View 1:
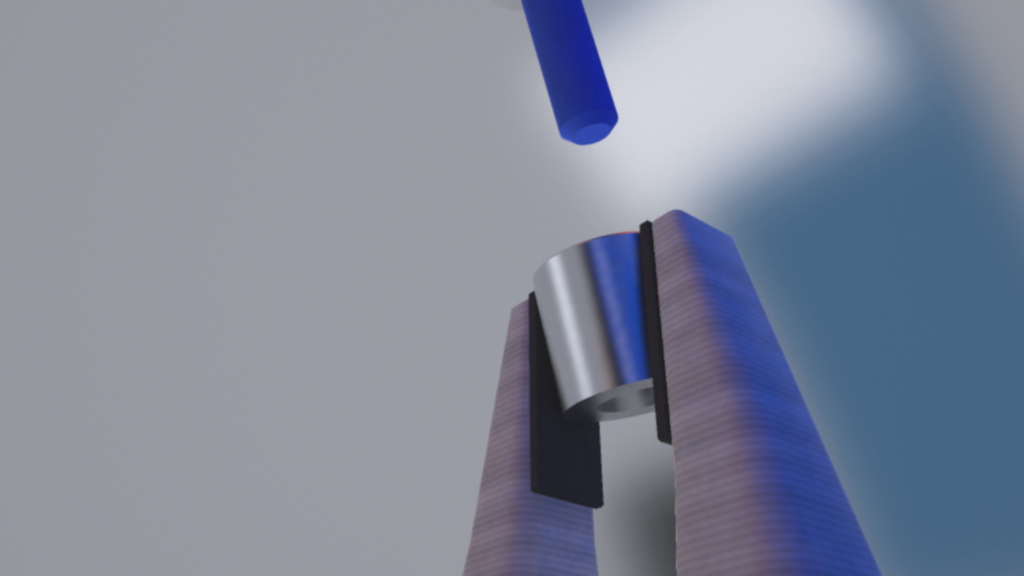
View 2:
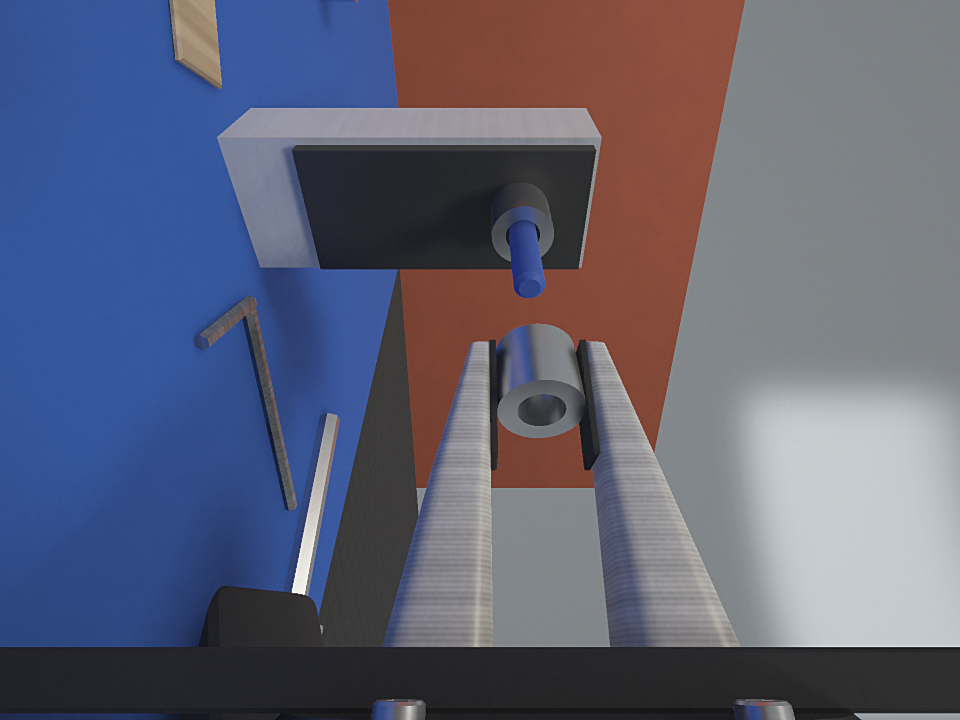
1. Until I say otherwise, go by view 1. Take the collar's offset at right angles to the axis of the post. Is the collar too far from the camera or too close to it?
Too close to the camera, by 3 mm.
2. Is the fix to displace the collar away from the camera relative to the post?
Yes
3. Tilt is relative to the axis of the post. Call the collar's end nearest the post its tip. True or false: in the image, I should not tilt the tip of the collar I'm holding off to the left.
False
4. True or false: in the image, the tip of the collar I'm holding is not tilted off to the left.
True
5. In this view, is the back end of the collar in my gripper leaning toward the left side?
Yes
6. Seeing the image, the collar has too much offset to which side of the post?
The left
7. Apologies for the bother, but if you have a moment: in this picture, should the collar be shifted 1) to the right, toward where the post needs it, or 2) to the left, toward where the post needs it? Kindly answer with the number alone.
1
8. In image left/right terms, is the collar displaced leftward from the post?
Yes
